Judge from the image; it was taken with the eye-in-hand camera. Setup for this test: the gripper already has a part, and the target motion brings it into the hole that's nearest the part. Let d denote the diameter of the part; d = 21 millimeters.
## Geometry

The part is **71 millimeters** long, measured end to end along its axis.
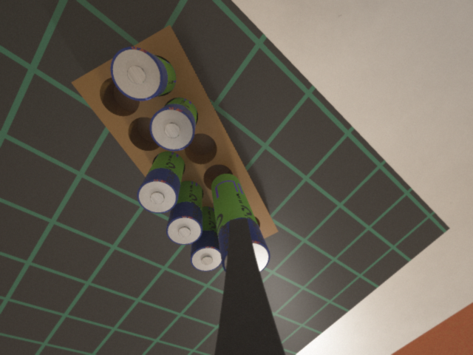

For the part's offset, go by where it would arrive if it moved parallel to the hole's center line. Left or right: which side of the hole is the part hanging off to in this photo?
right

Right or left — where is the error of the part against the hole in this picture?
Right

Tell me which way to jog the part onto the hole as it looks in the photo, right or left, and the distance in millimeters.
Left, 4.1 millimeters
